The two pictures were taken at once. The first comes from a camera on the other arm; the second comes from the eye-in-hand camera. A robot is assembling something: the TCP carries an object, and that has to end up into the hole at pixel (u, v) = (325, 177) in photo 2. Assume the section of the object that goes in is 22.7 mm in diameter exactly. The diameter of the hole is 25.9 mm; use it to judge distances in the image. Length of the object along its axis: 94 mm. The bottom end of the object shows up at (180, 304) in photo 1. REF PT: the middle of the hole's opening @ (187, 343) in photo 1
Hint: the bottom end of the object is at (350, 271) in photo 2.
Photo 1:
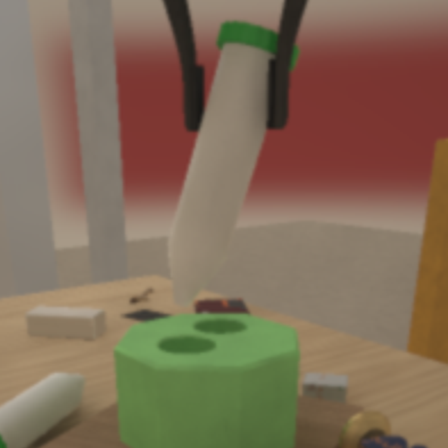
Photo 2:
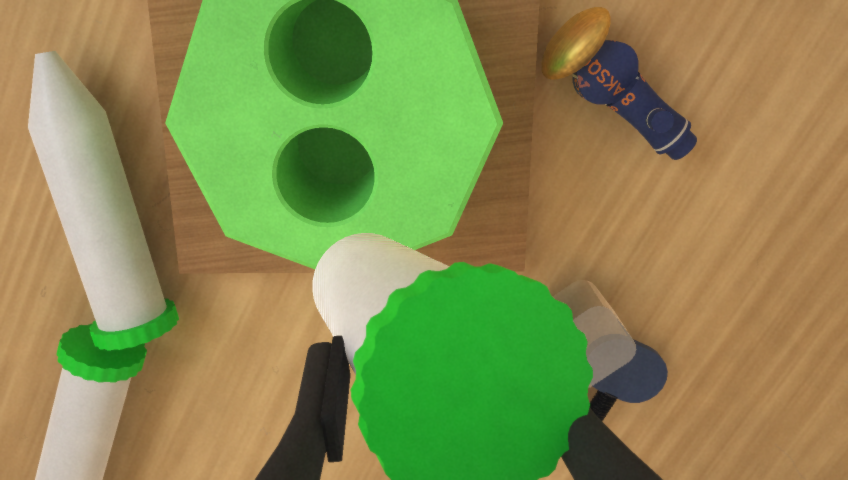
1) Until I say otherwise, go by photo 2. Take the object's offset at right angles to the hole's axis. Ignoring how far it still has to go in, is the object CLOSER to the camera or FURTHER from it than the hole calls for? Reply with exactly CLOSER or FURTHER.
FURTHER

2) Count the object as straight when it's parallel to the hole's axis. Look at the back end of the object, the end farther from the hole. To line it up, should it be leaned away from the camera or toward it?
Away

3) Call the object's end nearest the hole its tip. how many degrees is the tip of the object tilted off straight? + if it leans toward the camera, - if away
-16°

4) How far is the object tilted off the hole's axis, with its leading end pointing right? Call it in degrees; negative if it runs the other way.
-9

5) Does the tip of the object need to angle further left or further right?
Further right

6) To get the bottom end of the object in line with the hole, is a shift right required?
No

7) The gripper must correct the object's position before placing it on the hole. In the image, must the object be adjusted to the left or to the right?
To the left
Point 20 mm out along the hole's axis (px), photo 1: (186, 298)
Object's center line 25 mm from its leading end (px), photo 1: (199, 241)
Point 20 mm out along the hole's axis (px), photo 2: (316, 197)
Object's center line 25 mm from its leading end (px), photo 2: (369, 288)
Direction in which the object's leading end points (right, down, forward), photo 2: [-0.26, -0.10, 0.96]
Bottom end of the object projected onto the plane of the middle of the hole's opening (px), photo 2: (356, 241)
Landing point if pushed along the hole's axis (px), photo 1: (181, 358)

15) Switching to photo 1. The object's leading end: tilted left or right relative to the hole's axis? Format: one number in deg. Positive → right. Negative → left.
-18

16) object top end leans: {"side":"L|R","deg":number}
{"side":"R","deg":18}

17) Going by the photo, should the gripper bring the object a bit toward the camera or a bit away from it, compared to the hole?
A bit away from the camera, 19.3 mm.

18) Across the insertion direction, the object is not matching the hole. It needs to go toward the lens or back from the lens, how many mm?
Back from the lens, 19.3 mm.
